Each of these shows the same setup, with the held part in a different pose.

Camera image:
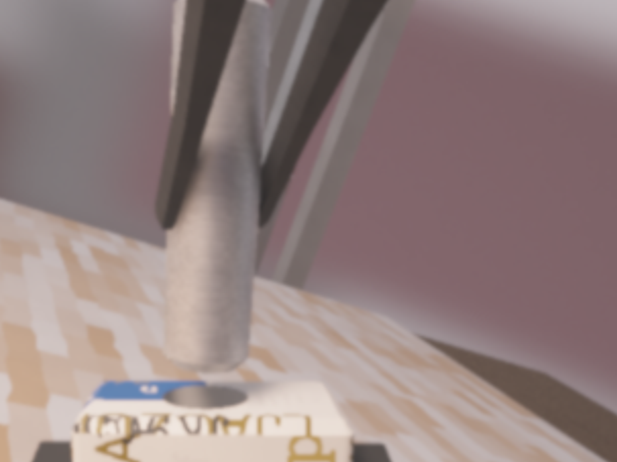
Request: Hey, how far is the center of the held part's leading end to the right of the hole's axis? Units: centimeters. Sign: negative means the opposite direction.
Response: 0.00
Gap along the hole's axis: 0.61 cm

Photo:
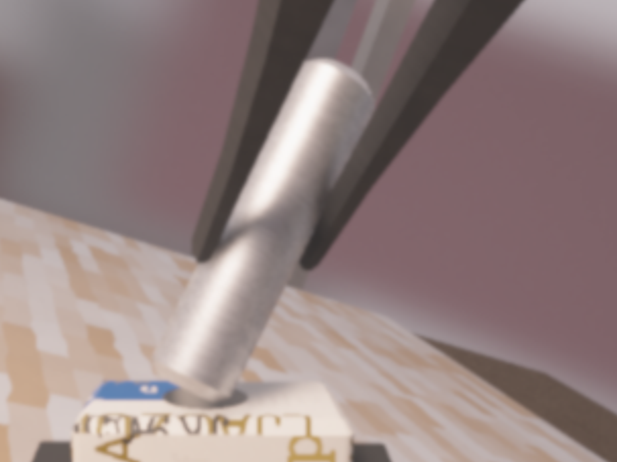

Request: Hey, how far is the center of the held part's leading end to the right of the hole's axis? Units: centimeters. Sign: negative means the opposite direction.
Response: -0.33
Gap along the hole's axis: 0.33 cm

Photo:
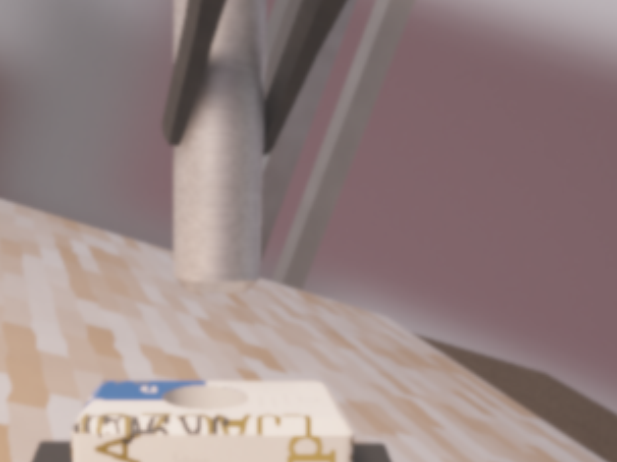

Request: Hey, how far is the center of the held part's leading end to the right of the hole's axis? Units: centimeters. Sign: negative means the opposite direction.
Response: 0.19
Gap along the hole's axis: 1.81 cm

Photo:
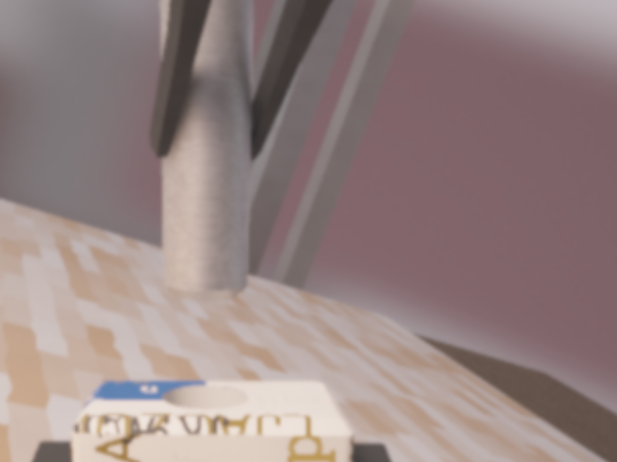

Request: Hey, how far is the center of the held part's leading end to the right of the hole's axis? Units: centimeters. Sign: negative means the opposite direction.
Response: 0.00
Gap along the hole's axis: 1.68 cm

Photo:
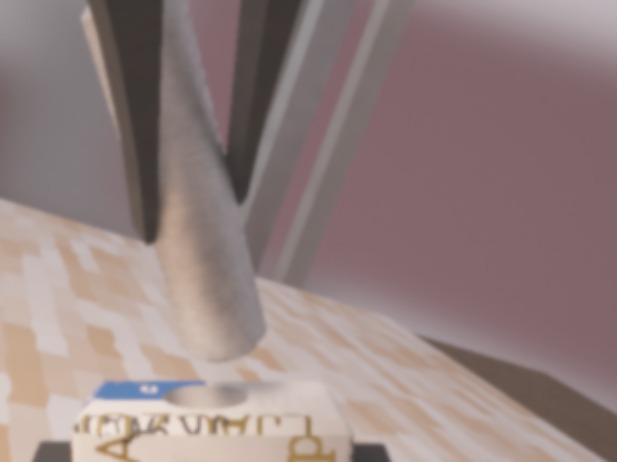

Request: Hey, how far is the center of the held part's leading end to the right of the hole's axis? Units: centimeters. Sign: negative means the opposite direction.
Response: 0.41
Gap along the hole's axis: 0.83 cm

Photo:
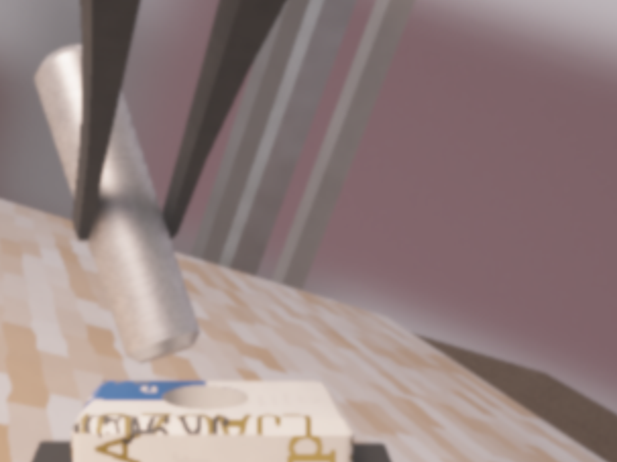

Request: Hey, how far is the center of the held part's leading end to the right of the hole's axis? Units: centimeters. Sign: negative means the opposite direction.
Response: -0.69
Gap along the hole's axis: 0.52 cm

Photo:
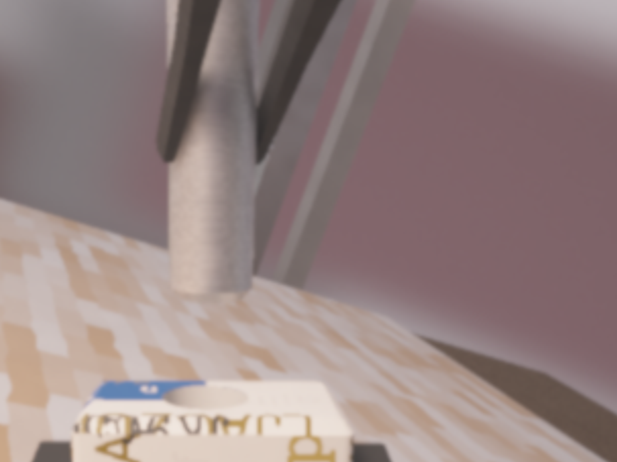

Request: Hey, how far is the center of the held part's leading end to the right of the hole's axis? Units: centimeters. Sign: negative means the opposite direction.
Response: 0.09
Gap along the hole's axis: 1.61 cm

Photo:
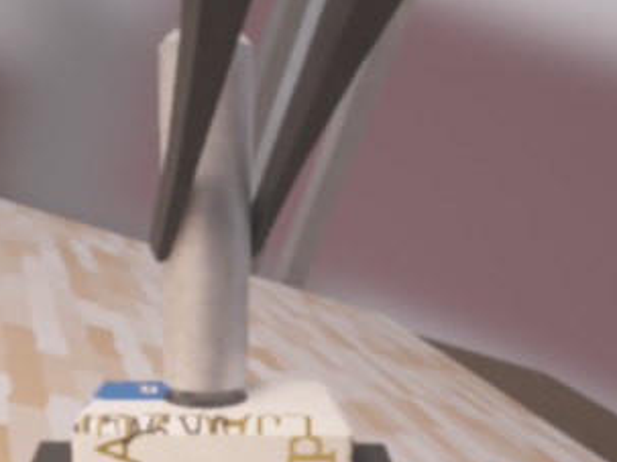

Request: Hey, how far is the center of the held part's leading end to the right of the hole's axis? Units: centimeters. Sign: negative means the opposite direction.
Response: 0.00
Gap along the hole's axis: 0.10 cm
